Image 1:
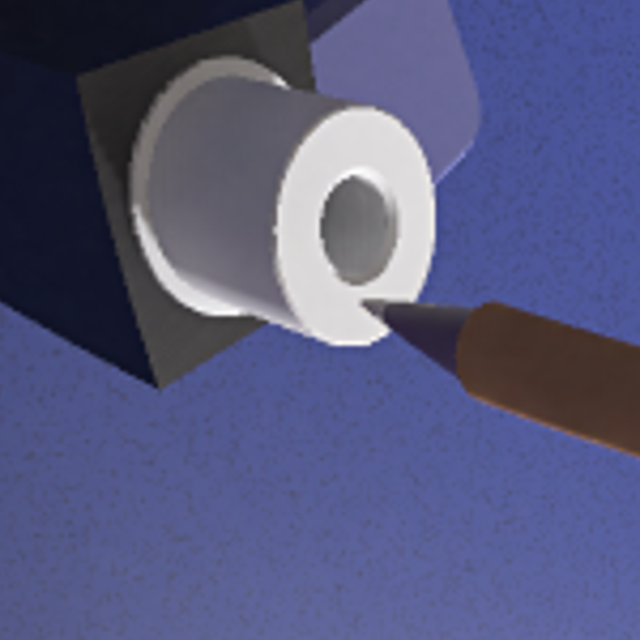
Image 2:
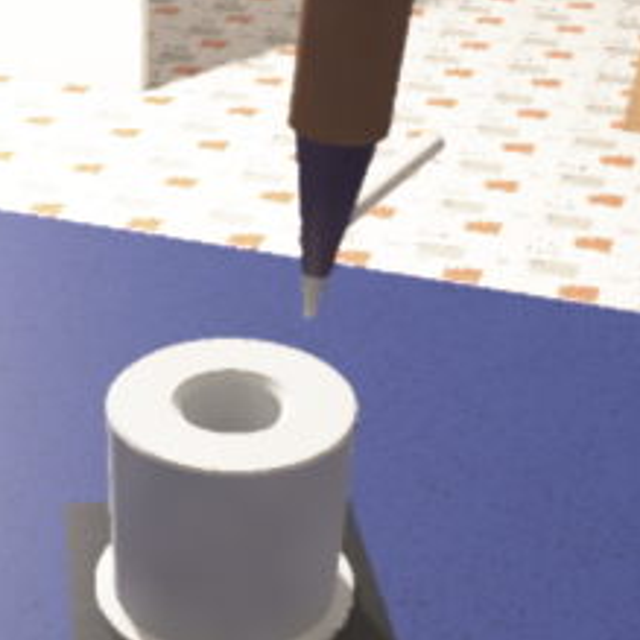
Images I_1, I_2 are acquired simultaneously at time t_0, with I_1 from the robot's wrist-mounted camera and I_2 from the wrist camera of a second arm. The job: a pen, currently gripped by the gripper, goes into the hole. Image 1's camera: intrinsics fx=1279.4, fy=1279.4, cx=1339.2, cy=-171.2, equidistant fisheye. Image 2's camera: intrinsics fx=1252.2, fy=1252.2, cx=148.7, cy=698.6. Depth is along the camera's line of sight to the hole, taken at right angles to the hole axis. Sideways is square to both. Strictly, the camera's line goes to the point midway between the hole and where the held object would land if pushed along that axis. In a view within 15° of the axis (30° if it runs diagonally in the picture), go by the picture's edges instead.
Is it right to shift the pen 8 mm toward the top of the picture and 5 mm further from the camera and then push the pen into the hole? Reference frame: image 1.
Not yet. Tilt the pen's tail end 3.1° toward the top of the picture and 2.4° further from the camera, pivoting on its leading end. Then make that move, and push it straight in.
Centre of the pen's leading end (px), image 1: (363, 302)
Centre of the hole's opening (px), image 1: (360, 226)
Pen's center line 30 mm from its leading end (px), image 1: (582, 383)
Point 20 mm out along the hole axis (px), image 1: (494, 261)
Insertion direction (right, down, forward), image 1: [-1.00, -0.03, 0.05]
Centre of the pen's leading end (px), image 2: (309, 315)
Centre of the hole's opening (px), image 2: (232, 400)
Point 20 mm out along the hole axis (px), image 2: (240, 210)
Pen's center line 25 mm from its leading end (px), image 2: (350, 50)
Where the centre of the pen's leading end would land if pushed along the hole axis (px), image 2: (303, 378)
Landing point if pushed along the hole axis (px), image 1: (318, 288)
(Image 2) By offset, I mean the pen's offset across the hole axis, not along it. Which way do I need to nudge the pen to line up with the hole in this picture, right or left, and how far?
Left, 7 mm
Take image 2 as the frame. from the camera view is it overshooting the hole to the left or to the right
to the right
